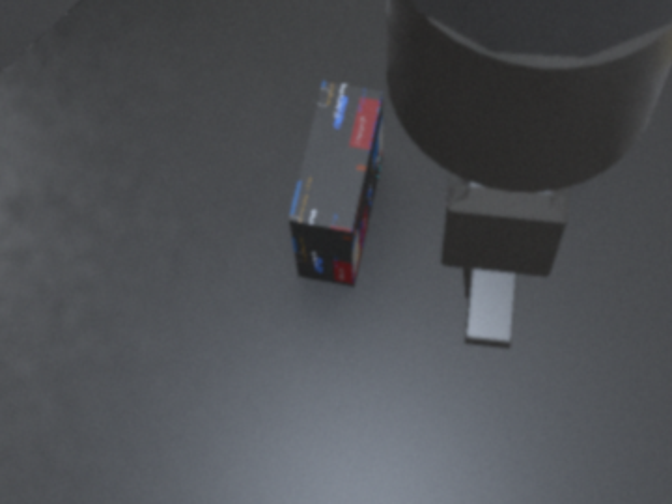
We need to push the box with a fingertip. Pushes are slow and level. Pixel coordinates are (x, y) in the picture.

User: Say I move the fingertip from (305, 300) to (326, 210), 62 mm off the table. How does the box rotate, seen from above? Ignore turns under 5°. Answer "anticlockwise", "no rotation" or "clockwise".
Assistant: no rotation
